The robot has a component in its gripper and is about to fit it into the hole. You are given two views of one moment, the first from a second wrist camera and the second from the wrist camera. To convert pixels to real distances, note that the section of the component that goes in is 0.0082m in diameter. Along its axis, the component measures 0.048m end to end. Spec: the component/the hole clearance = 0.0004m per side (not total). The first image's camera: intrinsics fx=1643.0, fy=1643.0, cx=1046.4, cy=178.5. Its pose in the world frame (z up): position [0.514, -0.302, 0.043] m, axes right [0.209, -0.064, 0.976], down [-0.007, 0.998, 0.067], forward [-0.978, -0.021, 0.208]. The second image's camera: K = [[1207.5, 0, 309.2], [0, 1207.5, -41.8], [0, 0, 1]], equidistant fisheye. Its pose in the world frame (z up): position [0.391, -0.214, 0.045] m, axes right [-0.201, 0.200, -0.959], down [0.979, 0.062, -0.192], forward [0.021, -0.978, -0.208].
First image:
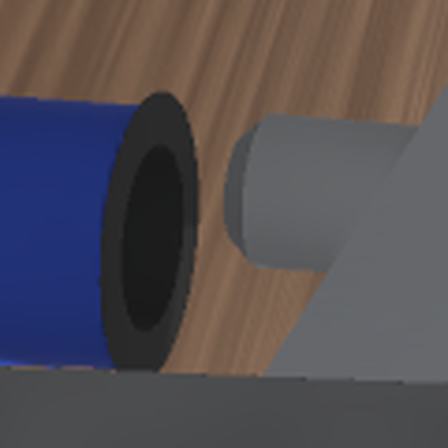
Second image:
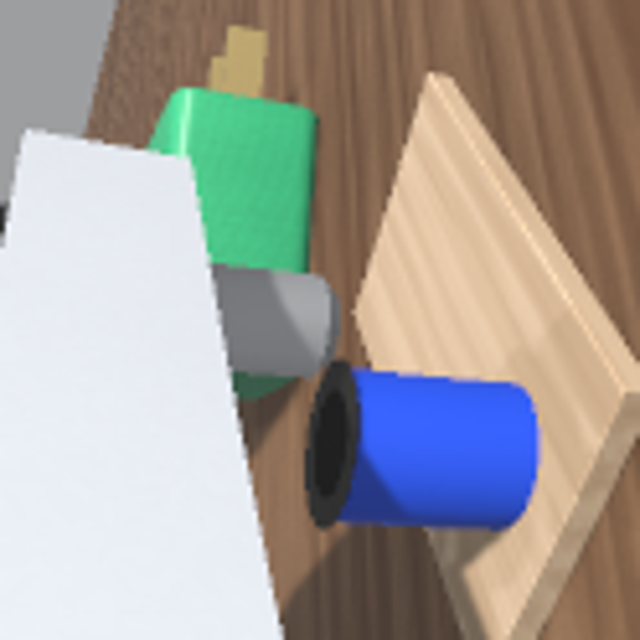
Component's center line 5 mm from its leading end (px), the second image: [267, 322]
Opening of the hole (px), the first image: [153, 237]
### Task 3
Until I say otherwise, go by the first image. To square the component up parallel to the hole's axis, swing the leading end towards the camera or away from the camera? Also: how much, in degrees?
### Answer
Towards, 1°
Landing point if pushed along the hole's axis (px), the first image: [211, 186]
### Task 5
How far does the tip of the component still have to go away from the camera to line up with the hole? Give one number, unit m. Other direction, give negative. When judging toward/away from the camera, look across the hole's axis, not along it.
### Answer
-0.0088
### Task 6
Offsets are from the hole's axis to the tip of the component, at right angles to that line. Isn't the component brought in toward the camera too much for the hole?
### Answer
No
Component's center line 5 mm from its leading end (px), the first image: [341, 196]
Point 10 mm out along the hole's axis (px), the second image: [204, 430]
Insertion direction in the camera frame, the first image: [-0.98, -0.07, -0.21]
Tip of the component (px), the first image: [240, 188]
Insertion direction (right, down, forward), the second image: [0.96, 0.19, 0.21]
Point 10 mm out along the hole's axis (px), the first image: [378, 250]
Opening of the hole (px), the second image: [330, 443]
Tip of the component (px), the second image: [329, 328]
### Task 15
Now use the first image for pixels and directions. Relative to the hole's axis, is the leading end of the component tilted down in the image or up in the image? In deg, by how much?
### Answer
Up, 1°
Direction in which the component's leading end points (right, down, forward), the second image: [0.96, 0.17, 0.22]
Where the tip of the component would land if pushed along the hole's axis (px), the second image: [347, 330]
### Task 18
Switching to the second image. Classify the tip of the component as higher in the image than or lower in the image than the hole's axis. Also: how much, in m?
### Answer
Higher, 0.0091 m
